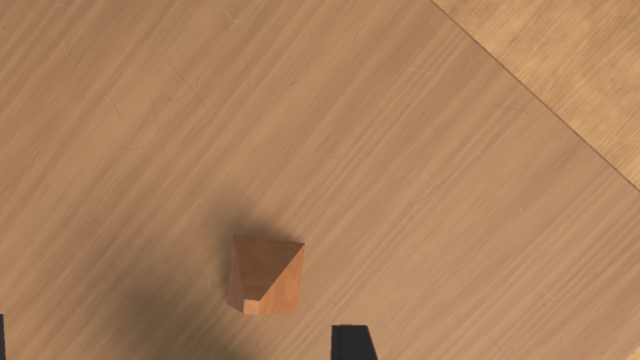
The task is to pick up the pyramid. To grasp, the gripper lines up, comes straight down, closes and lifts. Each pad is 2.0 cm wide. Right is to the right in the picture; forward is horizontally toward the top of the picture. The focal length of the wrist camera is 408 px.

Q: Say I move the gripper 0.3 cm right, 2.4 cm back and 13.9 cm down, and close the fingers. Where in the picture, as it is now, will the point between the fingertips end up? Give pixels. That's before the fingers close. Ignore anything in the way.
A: [265, 266]

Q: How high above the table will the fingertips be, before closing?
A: 0.8 cm

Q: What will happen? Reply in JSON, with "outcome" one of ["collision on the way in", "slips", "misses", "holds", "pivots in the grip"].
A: {"outcome": "holds"}
